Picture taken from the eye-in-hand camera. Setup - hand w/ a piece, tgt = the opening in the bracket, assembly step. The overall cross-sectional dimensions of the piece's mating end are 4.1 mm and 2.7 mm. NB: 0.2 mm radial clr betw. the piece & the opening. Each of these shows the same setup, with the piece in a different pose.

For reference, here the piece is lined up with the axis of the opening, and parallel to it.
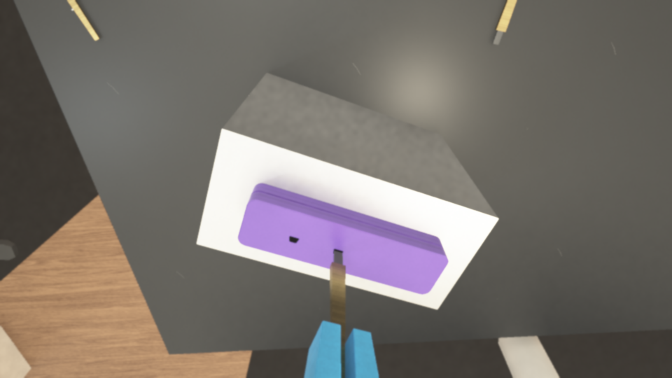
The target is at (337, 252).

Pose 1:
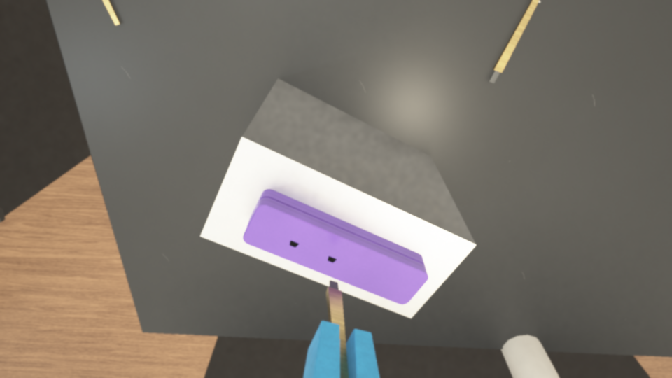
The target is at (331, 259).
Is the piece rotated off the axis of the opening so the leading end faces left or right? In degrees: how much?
3° left
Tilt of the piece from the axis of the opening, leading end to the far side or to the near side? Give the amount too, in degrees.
19° to the far side
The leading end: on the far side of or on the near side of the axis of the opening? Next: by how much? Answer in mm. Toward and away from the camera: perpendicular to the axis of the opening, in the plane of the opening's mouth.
0.4 mm to the far side
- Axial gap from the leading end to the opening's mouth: 16.2 mm

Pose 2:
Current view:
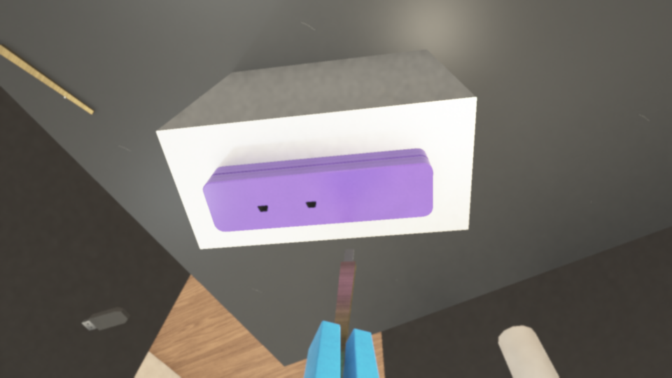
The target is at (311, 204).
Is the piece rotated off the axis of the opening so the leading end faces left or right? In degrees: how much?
4° right
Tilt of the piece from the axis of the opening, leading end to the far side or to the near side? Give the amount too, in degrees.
2° to the near side
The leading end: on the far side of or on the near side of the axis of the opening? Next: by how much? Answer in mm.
22.2 mm to the far side
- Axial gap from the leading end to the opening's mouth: 0.7 mm

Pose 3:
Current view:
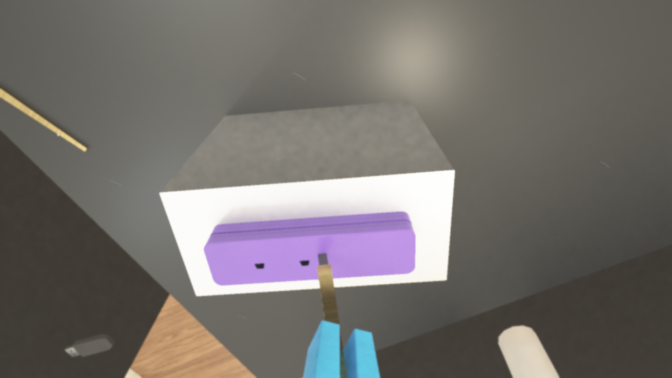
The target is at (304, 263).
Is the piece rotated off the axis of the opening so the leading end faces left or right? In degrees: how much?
7° left
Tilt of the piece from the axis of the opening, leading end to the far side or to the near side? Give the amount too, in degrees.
2° to the far side
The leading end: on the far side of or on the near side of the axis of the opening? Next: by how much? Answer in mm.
5.4 mm to the near side
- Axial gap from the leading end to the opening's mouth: 0.4 mm

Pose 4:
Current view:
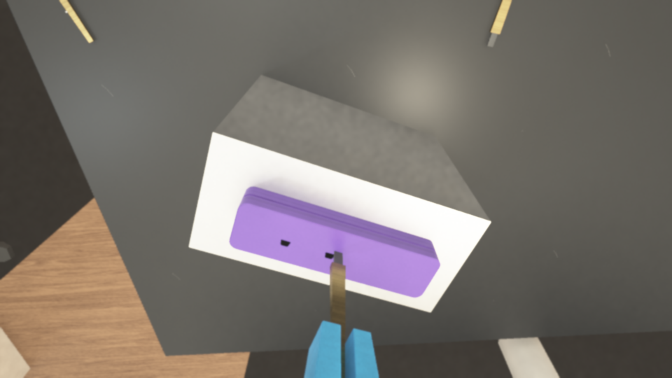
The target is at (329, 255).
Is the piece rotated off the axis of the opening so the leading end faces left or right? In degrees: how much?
0°
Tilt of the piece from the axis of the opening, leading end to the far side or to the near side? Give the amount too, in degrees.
0°
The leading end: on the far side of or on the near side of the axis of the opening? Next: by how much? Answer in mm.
1.3 mm to the near side
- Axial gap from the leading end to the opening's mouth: 0.1 mm
